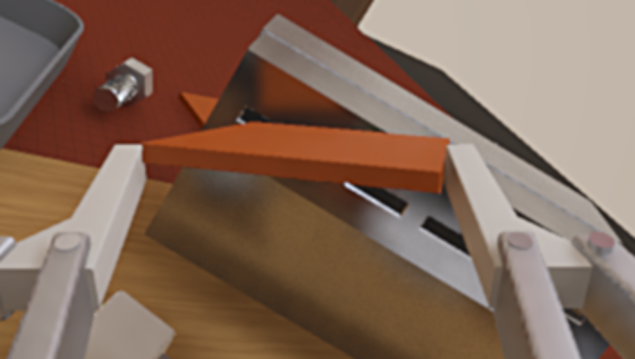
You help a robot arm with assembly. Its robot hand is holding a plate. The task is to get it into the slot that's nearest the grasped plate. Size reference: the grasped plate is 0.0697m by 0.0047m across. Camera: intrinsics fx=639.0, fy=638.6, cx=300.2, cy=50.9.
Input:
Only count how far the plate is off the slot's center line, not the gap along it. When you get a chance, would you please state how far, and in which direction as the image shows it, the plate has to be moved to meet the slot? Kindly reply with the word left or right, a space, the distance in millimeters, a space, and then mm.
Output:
left 7.0 mm

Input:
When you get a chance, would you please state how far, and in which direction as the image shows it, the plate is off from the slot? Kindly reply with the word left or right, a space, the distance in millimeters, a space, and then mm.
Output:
right 7.0 mm

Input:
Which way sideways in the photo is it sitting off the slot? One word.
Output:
right

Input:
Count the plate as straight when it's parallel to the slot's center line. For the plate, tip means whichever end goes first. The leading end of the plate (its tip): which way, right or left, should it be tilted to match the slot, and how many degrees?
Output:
Left, 10°

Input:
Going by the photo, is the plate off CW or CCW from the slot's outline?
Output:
It's off 30° CCW.

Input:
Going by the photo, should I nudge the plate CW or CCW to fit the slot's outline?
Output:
Nudge it 30° CW.

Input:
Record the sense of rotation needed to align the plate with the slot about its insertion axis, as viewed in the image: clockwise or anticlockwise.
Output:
clockwise

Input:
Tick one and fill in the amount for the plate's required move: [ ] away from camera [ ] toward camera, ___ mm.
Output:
Away from camera, 16.4 mm

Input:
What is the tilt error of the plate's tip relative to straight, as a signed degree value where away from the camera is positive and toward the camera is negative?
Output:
+13°

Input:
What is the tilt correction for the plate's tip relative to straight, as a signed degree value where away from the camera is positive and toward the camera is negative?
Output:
-13°

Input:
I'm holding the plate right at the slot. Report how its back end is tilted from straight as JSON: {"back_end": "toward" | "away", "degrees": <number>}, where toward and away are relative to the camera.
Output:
{"back_end": "toward", "degrees": 13}
